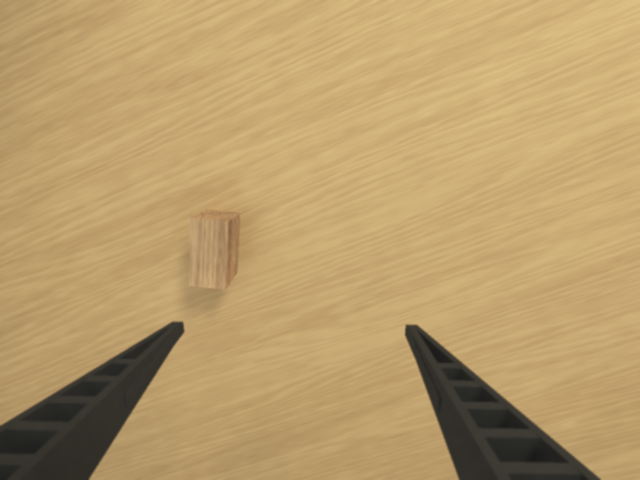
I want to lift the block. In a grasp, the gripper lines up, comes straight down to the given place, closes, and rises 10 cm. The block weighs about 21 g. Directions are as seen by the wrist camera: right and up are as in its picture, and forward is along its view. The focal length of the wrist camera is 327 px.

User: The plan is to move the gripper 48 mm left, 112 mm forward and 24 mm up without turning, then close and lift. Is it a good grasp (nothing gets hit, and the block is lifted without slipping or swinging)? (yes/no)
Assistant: yes
